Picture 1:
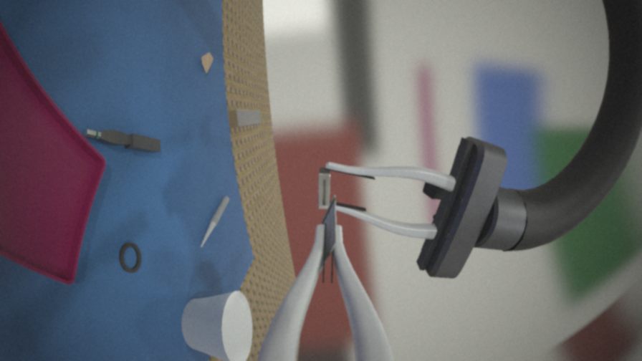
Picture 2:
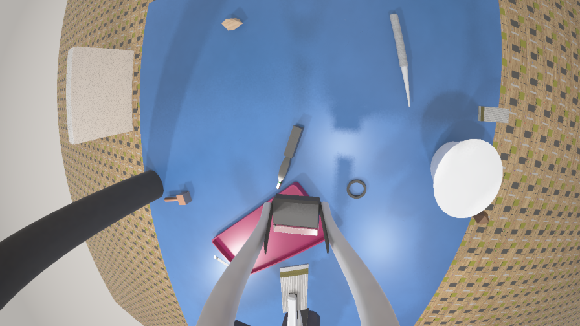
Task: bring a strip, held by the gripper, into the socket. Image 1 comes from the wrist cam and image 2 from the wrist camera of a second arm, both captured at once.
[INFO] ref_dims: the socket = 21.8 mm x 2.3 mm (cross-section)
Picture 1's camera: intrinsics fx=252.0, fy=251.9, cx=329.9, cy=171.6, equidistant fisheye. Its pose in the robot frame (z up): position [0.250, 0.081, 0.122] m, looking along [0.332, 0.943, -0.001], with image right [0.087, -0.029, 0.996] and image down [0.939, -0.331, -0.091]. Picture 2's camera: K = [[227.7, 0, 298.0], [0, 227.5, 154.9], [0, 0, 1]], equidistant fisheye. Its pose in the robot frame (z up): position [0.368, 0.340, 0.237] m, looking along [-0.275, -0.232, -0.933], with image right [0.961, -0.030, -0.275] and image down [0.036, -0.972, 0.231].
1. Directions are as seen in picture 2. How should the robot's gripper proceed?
Roll the strip 23° counterclockwise, as seen from its rear end. Shift the strip 1.6 mm right and 3.8 mm to the far side. Then slide it straight in.
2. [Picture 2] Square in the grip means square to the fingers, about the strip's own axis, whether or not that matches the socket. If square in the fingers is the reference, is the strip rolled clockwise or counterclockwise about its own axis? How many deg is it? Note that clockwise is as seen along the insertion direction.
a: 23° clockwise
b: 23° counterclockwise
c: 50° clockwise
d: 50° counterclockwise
a
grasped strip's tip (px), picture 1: (328, 207)
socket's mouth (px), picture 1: (324, 192)
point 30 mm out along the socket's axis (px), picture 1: (322, 209)
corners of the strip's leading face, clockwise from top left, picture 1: (334, 194), (335, 195), (323, 220), (322, 219)
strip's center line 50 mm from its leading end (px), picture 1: (327, 250)
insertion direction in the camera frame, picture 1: [0.01, -0.29, 0.96]
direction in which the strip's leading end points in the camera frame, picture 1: [0.01, -0.29, 0.96]
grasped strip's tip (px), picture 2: (294, 265)
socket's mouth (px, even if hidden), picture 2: (296, 230)
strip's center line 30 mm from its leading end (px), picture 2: (294, 292)
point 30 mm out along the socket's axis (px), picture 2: (296, 263)
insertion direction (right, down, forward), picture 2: [0.00, -0.96, -0.27]
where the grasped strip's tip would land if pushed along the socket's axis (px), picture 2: (293, 233)
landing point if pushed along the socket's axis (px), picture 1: (329, 191)
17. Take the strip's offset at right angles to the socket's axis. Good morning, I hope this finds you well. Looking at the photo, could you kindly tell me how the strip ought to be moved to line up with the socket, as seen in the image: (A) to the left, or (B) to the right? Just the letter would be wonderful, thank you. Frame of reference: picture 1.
A
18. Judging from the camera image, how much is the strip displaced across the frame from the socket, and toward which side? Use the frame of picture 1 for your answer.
4.0 mm toward the right
